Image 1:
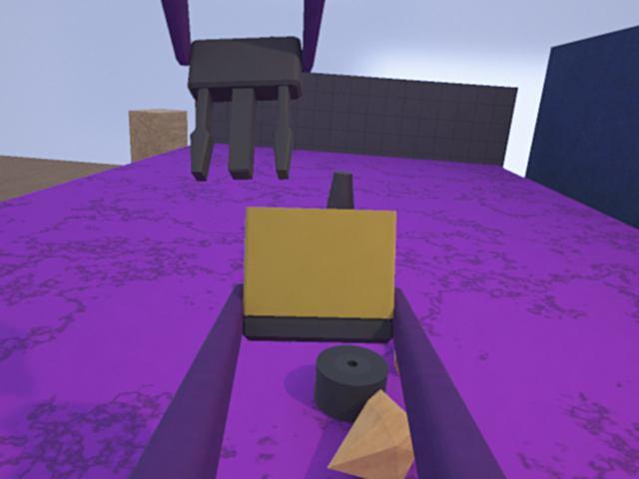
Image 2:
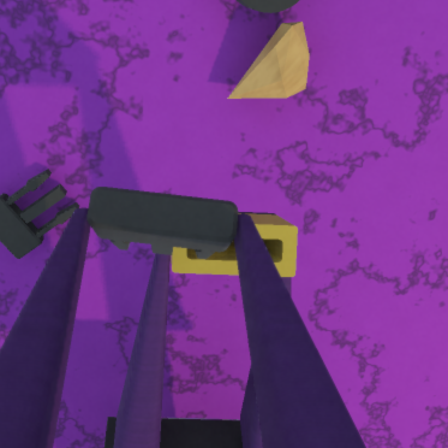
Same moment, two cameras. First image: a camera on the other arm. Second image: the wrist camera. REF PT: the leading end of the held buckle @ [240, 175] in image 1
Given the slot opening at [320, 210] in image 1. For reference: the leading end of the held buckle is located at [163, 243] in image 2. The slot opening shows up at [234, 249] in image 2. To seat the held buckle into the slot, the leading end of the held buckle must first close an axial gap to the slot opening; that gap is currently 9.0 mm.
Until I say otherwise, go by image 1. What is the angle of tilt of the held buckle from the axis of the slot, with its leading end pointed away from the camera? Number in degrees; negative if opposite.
-18.7

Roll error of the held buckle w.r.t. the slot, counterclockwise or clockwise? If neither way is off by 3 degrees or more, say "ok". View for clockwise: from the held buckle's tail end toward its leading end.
Clockwise

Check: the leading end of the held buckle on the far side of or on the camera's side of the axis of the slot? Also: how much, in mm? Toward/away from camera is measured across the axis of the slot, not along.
3.9 mm to the far side

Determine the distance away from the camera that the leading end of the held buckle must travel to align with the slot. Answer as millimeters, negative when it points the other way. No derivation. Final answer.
-3.9

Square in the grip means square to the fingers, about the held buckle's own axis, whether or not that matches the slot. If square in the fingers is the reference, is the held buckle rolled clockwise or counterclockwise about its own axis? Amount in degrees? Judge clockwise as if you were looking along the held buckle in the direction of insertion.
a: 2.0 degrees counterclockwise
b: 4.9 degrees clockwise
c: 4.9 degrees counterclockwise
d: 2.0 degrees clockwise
b

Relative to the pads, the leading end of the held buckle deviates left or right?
Right
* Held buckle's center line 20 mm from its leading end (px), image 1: [244, 112]
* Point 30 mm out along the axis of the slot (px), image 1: [323, 99]
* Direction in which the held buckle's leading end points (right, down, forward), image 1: [0.00, 0.95, -0.31]
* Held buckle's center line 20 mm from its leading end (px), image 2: [163, 231]
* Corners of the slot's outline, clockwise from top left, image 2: [187, 235], [283, 239], [282, 262], [186, 259]
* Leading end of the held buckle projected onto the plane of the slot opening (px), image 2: [163, 238]
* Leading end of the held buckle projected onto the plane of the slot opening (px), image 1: [239, 208]

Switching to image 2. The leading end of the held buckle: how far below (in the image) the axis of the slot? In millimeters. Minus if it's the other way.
-3.5
